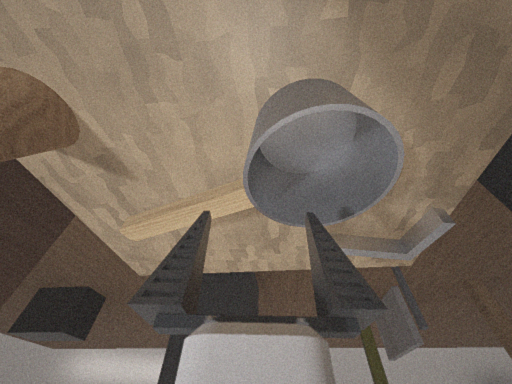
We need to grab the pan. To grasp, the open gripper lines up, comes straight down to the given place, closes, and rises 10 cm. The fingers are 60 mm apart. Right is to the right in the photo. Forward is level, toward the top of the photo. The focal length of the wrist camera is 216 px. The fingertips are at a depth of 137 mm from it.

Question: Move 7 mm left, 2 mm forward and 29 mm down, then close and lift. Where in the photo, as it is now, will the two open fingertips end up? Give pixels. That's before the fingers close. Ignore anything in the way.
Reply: (207, 182) and (290, 183)

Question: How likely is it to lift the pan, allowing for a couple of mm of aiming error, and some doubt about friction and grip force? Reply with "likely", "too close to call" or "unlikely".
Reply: unlikely
